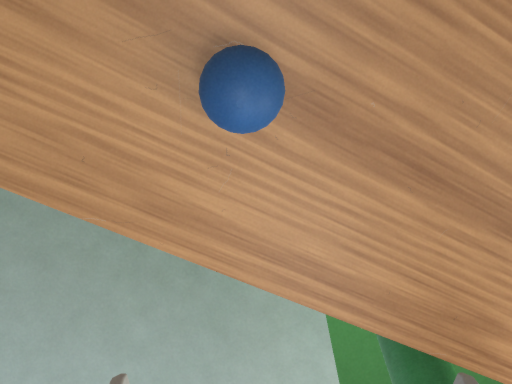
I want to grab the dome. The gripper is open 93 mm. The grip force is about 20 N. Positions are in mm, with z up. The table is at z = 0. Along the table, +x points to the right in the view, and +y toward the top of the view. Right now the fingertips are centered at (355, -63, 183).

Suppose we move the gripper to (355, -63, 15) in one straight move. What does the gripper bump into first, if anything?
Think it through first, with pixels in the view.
Path of the gripper's tip: (291, 381) to (271, 144)
Height above the table: 183 mm to 15 mm
Nothing is in the way.
Answer: Nothing
